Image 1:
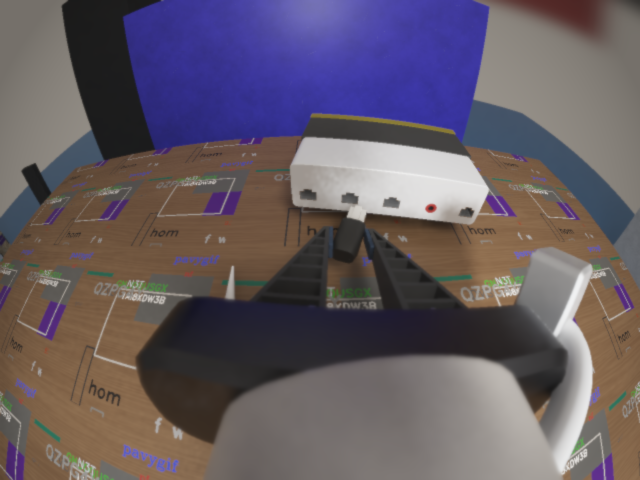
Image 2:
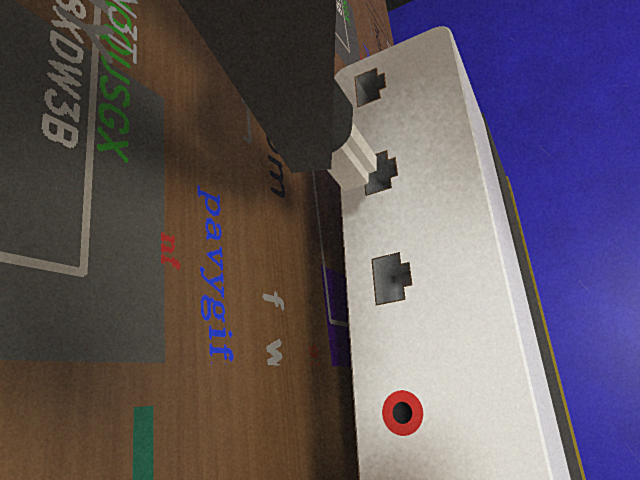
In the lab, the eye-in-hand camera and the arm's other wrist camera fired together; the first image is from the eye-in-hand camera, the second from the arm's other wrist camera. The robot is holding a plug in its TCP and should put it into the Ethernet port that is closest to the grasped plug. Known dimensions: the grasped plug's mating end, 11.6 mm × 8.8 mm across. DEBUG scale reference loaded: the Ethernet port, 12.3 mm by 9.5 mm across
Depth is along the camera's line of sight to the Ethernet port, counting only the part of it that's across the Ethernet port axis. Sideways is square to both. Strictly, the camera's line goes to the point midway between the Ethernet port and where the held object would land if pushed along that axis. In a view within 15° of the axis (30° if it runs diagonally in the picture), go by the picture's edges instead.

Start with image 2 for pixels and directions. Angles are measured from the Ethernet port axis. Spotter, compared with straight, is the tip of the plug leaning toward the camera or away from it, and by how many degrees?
Toward the camera, 12°
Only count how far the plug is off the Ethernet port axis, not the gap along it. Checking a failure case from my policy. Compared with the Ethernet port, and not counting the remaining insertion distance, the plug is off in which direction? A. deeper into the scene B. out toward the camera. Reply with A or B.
B
